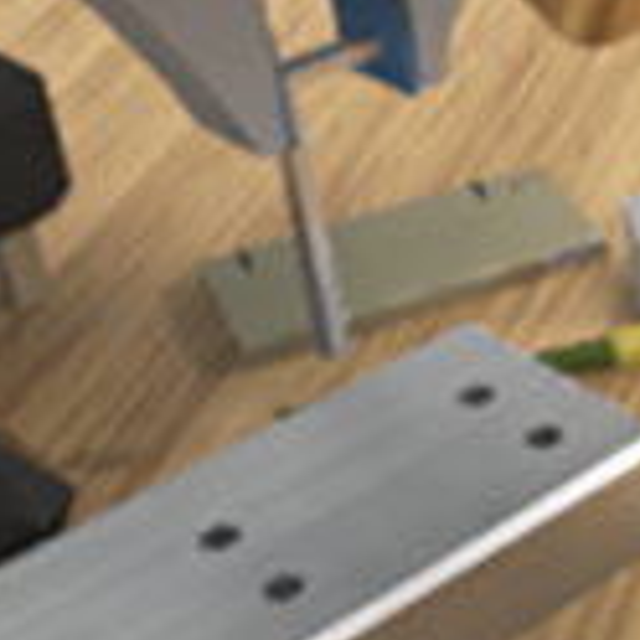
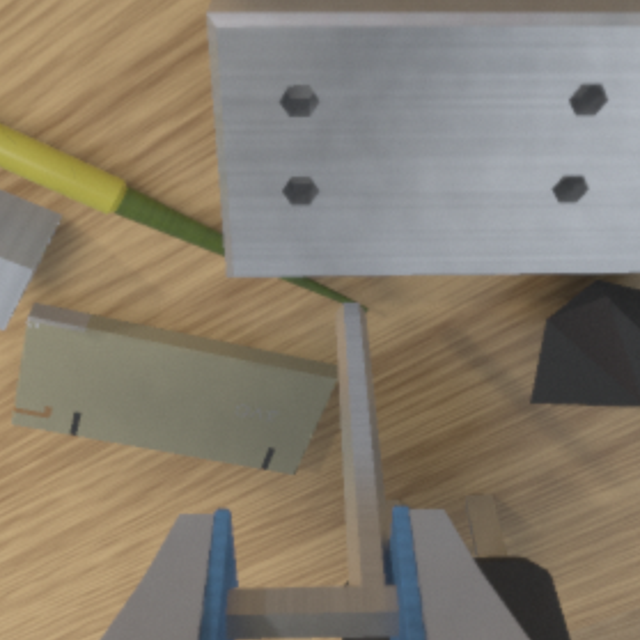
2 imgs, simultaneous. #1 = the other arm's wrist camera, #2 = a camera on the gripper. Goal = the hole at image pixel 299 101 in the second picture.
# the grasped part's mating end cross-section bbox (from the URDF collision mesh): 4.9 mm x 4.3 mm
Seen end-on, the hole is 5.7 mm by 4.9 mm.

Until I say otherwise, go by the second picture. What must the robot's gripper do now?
Shift the grasped part 6.4 mm left and 37.9 mm toward the camera. Then slide it straight in.
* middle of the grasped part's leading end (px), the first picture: [334, 353]
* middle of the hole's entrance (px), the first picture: [543, 437]
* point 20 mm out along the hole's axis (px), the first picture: [524, 311]
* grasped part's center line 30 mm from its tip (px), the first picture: [296, 169]
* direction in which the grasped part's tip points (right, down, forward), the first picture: [0.05, 0.87, 0.48]
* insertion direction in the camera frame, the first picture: [0.05, 0.87, 0.48]
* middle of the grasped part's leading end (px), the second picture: [350, 311]
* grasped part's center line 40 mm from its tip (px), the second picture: [370, 573]
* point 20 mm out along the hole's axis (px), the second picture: [297, 180]
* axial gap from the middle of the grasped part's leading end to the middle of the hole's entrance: 1.3 mm
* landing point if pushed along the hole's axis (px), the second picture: [350, 306]
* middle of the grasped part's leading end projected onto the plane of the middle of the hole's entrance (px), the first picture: [336, 360]
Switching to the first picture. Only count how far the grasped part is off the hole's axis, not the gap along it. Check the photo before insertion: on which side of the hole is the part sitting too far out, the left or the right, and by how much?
The left, 25.7 mm
